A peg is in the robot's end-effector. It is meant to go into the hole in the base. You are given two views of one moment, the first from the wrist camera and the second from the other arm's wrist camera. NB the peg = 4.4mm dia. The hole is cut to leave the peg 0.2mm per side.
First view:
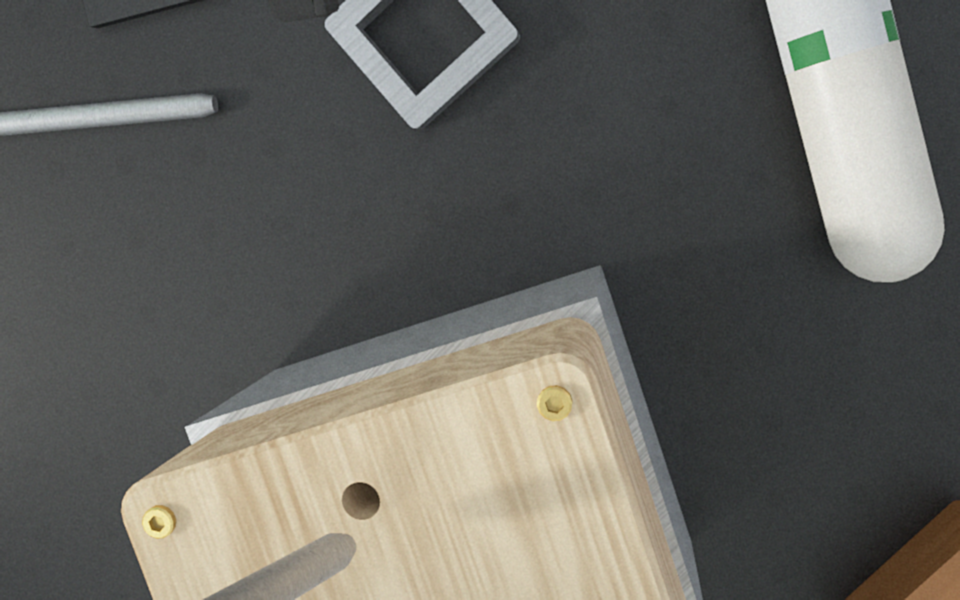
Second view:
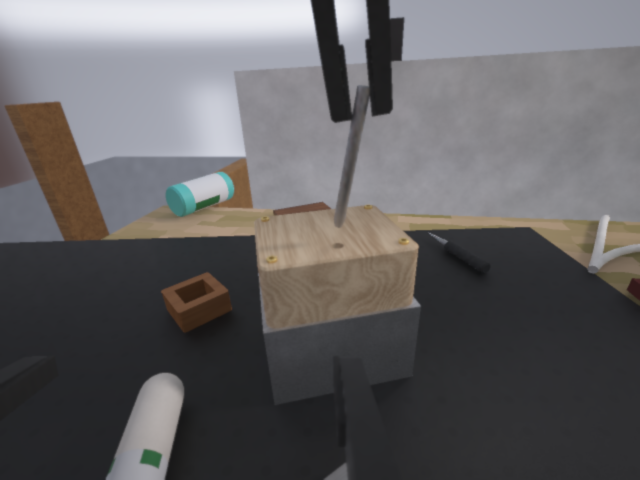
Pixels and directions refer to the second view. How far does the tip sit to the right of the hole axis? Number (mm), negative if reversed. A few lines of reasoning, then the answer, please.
Tip at (338, 225), hole at (337, 245)
Gap along the axis ≈ 7.6 mm
Pushed straight in, it lands at (338, 242)
Its miss has a component of 0.8 px right
Scale that way ≈ 2.47 px/mm
Offset = 0.8 / 2.47 = 0.3 mm
Final answer: +0.3
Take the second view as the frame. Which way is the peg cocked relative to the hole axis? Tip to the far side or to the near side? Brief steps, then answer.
If it were straight, the peg would be seen about 66° from end-on
It's seen about 59° from end-on
Its tail end leans 66 - 59 = 7° to the near side, so its tip points to the far side
Final answer: Far side
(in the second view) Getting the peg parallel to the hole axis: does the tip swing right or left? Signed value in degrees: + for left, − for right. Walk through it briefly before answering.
Tip at (338, 225)
50 mm back along its center line: (363, 89)
If it were straight, that would be at (335, 86)
The difference has a component of 27.2 px right
At about 3.14 px/mm, that's 27.2 / 3.14 = 8.7 mm
Its tail end leans asin(8.7 / 50) = 10° that way, so its tip points left
Final answer: -10
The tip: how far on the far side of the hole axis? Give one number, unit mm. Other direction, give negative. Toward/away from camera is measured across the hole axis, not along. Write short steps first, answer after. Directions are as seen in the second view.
The second view: tip at (338, 225), hole at (337, 245)
The first view: tip at (344, 546), hole at (360, 501)
Let g be the gap along the axis, d the offset away from the second view's camera, and s the offset to the right in the second view
s ≈ 0.3 mm
In the second view it looks 8.0 mm out along the axis: 0.89 g + 0.45 d = 8.0
In the first view it looks 1.6 mm across the axis (right is positive): 0.64 d - 0.77 s = 1.6
Solving: g = 7.5 mm, d = 2.9 mm
Final answer: +2.9
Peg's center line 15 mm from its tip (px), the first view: (280, 582)
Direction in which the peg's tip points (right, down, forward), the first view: [0.31, -0.02, 0.95]
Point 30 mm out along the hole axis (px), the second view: (336, 171)
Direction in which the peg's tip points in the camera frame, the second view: [-0.12, 0.81, 0.57]
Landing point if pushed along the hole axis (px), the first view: (360, 523)
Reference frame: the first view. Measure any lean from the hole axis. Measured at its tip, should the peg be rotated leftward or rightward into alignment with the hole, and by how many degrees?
Leftward, 11°
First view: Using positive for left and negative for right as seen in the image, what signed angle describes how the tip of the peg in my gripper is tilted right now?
-11°
